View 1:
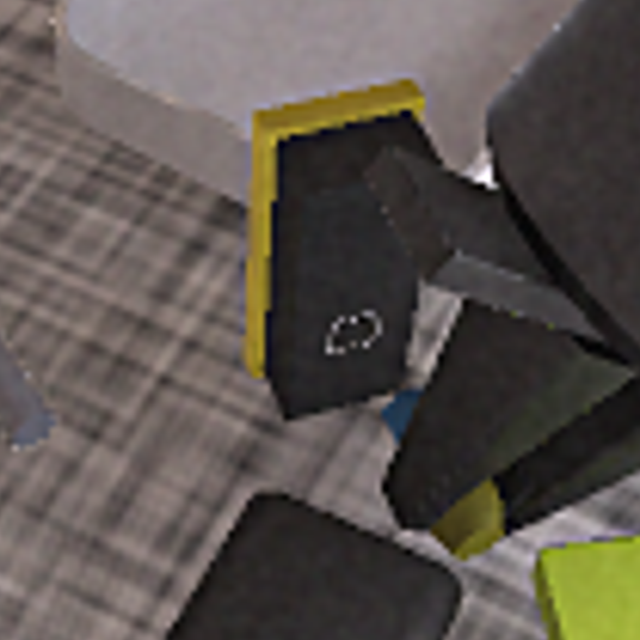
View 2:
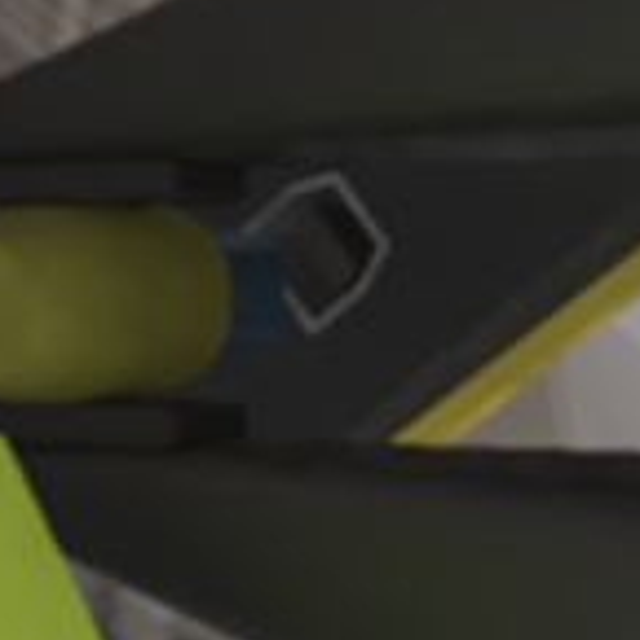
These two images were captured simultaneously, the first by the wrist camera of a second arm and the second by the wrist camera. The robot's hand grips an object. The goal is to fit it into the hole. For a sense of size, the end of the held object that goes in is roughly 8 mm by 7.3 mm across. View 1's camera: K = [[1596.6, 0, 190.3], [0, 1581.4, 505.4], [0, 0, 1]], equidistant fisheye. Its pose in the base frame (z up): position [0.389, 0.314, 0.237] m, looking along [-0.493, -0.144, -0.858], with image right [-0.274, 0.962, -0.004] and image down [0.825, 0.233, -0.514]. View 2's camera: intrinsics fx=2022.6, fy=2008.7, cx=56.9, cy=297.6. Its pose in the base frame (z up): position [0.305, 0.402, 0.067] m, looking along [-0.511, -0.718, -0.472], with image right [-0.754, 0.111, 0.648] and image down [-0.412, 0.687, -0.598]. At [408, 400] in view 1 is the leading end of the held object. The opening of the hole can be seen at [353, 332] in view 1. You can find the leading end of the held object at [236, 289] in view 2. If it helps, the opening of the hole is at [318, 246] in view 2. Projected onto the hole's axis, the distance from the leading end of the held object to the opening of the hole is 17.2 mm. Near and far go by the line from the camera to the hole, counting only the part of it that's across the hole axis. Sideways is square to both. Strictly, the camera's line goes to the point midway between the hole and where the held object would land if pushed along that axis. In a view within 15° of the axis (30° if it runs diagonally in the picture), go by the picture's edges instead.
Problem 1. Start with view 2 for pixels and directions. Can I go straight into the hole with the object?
No. Turn the object 37 deg counterclockwise, as seen from its rear end. Shift the object 2.7 mm up in the image and 2.6 mm away from the camera. Then slide it straight in.
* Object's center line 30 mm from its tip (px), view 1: [477, 542]
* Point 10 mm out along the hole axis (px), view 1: [373, 375]
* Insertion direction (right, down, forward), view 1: [-0.31, -0.82, 0.49]
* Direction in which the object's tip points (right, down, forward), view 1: [-0.31, -0.82, 0.49]
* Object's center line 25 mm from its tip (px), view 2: [17, 306]
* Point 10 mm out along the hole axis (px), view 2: [253, 249]
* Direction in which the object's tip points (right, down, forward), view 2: [0.56, -0.04, 0.82]
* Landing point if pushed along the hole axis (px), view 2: [352, 280]
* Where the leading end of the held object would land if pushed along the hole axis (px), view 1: [372, 325]
